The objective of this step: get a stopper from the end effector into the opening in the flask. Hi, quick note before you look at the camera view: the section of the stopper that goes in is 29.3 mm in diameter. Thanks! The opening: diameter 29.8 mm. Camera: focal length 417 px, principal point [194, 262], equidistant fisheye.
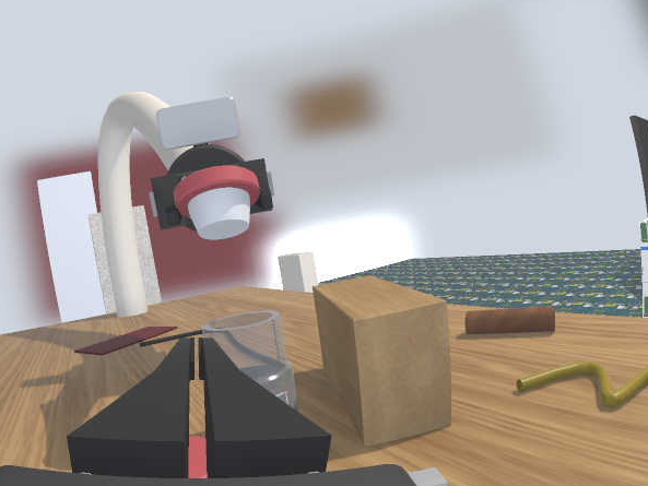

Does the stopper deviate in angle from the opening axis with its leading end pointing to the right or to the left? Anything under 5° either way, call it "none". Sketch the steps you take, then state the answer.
Leading end at [224, 230]
20 mm back along its center line: [216, 191]
If it were straight, that would be at [216, 187]
The difference has a component of 0.2 px to the left
At about 2.11 px/mm, that's 0.2 / 2.11 = 0.1 mm
Its upper end leans asin(0.1 / 20) = 0° that way
Answer: none

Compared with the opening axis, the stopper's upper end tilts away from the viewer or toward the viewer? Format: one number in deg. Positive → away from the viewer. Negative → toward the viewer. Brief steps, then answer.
If it were straight, the stopper would be seen about 92° from end-on
It's seen about 111° from end-on
Its upper end leans 111 - 92 = 19° away from the viewer, so its leading end points toward the viewer
Answer: 19

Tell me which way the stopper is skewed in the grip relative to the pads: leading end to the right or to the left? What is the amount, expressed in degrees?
0°
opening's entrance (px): [240, 320]
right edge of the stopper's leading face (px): [249, 225]
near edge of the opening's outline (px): [241, 326]
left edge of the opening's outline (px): [208, 325]
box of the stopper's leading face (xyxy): [198, 219, 249, 239]
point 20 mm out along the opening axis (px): [233, 277]
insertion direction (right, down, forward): [0.18, 0.98, 0.03]
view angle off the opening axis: 79°
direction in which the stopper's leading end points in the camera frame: [0.15, 0.94, -0.29]
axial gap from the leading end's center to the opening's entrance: 42.1 mm
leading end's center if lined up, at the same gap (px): [224, 229]
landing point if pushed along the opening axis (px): [240, 318]
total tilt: 19°
